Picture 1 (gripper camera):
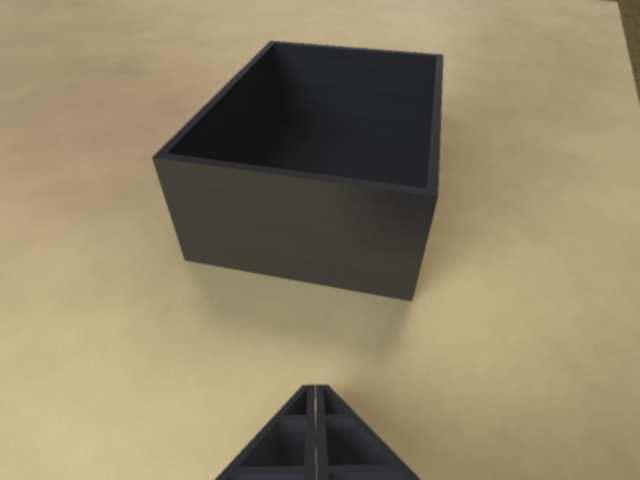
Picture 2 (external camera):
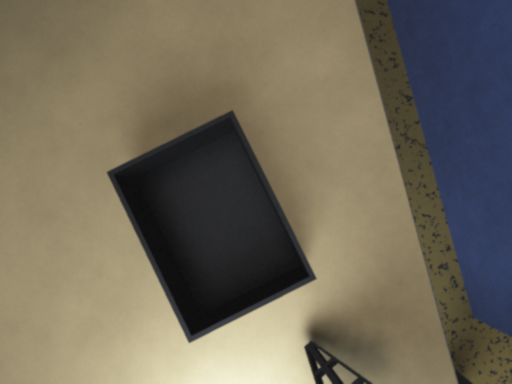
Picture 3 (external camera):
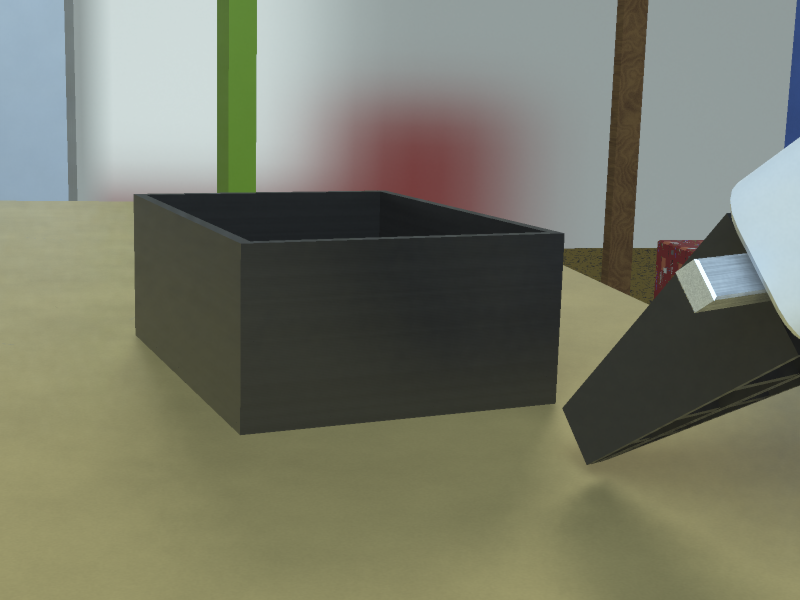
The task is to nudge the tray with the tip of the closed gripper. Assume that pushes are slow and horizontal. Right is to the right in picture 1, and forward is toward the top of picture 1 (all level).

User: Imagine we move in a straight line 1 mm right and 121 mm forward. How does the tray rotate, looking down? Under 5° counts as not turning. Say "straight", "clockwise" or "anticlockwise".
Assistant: straight
